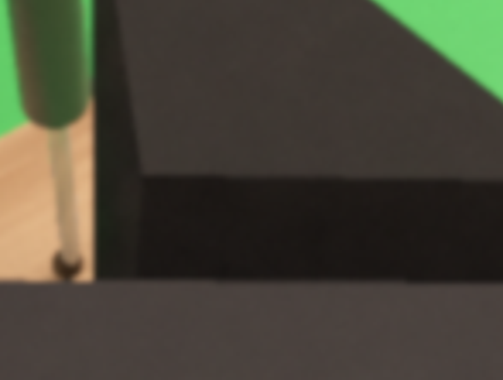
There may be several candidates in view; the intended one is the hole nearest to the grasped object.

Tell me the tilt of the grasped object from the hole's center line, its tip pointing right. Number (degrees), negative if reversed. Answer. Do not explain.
3
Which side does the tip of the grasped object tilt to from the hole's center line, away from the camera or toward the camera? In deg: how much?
0°
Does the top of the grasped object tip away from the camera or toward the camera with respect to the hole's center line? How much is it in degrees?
0°
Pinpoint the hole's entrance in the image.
[67, 263]
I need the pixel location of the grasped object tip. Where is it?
[72, 264]
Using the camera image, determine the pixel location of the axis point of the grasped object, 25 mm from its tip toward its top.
[60, 152]
